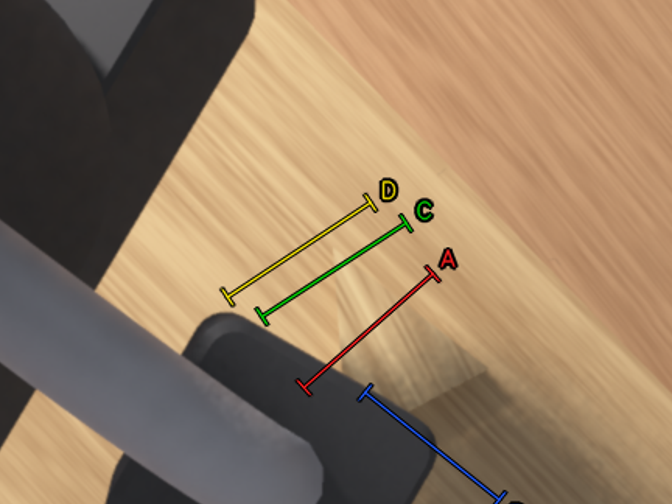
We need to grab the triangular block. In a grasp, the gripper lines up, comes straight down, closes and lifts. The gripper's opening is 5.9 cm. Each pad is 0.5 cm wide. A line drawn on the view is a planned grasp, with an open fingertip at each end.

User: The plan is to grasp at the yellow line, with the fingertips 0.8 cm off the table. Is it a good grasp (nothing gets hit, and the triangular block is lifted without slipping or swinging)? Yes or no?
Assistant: No
